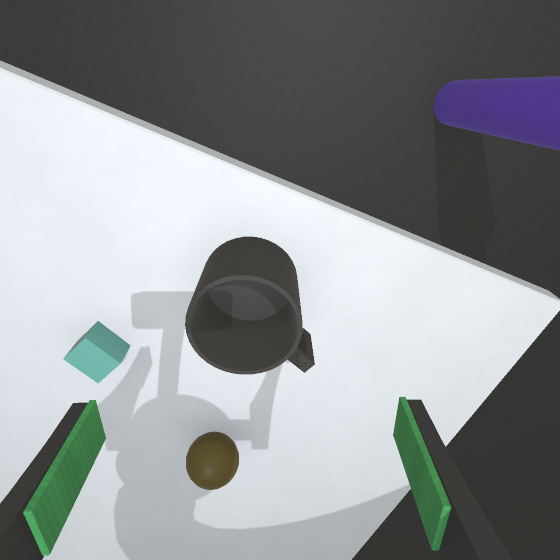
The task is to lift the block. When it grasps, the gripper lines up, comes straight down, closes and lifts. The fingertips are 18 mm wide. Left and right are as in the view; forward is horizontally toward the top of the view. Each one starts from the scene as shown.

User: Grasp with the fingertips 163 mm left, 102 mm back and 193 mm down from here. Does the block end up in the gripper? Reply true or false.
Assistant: false

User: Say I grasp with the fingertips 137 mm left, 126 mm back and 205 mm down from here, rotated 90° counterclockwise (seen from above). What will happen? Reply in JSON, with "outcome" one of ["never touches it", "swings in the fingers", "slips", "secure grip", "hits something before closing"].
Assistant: {"outcome": "slips"}

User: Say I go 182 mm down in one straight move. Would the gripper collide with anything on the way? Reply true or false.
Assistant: false

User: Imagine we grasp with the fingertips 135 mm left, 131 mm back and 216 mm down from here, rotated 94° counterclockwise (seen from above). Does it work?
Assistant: No

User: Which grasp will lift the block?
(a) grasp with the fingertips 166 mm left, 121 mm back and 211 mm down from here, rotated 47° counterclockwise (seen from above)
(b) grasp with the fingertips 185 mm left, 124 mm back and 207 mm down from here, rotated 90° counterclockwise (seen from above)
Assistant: (a)
